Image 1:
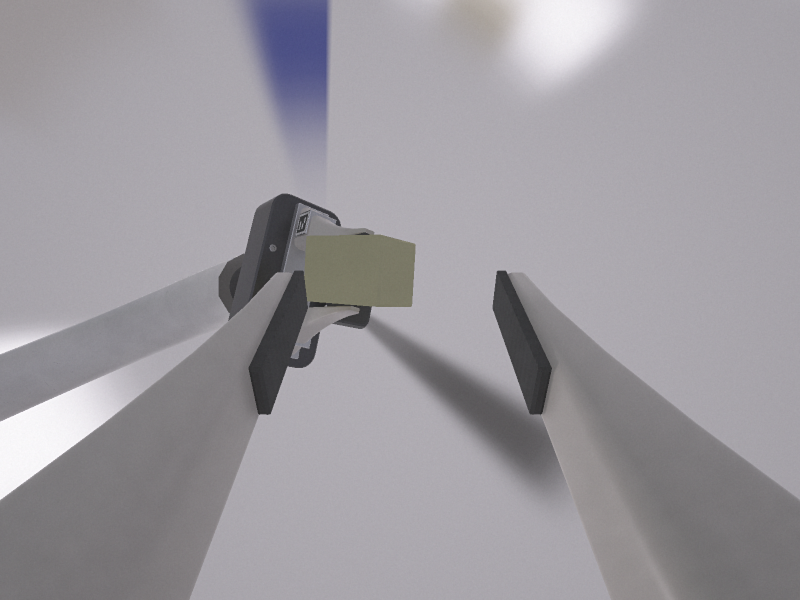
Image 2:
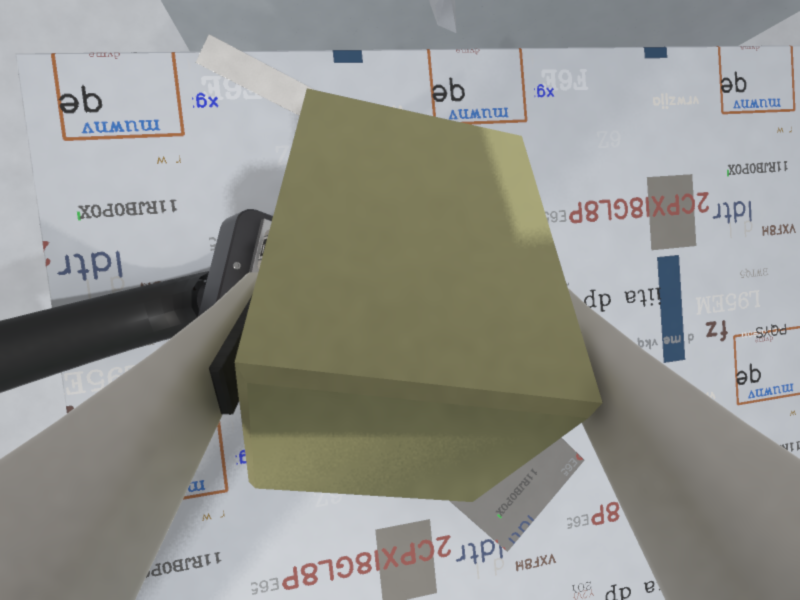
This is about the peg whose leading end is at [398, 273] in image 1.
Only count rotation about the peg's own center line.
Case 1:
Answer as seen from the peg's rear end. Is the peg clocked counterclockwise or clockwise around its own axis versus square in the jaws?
clockwise
